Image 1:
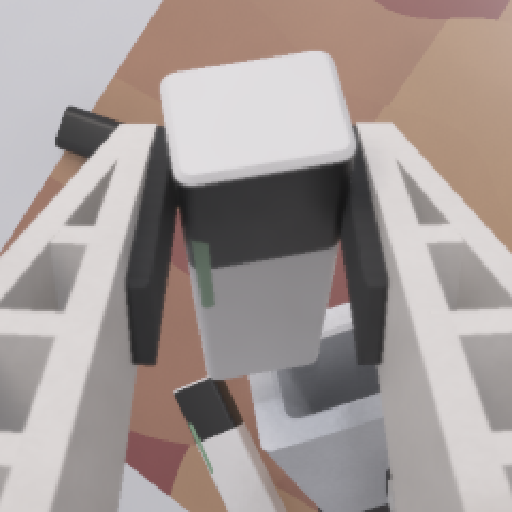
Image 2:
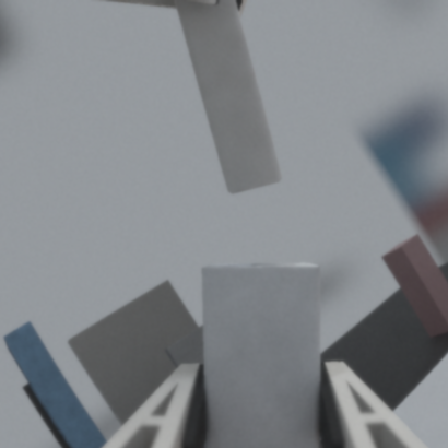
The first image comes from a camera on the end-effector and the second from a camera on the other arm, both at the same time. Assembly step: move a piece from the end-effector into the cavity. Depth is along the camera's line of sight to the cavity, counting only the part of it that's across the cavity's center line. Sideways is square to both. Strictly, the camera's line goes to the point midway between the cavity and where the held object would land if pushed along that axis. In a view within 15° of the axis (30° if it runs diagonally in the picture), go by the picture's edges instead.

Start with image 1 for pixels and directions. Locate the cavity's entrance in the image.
(329, 369)

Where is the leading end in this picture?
(256, 335)

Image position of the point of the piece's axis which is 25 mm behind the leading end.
(256, 268)

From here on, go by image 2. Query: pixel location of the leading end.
(255, 182)

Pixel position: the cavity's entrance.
(261, 264)

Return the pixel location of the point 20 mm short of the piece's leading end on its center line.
(230, 90)

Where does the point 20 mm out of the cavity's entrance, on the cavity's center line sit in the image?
(259, 164)

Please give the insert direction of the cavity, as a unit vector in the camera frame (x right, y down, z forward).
[0.01, 0.99, 0.11]

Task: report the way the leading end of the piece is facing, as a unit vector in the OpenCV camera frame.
[0.25, 0.89, 0.39]

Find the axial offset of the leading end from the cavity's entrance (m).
0.017

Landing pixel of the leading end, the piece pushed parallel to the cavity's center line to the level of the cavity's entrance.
(256, 264)

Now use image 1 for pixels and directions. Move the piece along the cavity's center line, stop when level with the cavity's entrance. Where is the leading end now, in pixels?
(294, 386)

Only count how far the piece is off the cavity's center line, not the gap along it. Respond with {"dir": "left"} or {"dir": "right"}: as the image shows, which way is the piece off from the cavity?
{"dir": "left"}

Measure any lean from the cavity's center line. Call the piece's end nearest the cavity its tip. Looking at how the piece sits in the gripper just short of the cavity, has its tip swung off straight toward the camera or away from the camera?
Its tip has swung 19° away from the camera.

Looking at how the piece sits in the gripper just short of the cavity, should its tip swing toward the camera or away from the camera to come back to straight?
Its tip should swing 19° toward the camera.

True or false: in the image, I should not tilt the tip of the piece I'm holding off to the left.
True

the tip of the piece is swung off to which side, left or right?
left

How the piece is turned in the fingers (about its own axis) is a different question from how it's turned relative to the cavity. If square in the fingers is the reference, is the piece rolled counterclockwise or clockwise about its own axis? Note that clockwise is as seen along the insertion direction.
counterclockwise

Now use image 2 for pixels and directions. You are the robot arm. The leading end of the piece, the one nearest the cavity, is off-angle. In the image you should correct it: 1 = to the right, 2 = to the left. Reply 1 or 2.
2

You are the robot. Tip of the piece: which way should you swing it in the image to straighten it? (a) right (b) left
b

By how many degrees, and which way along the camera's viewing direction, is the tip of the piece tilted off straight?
17° away from the camera
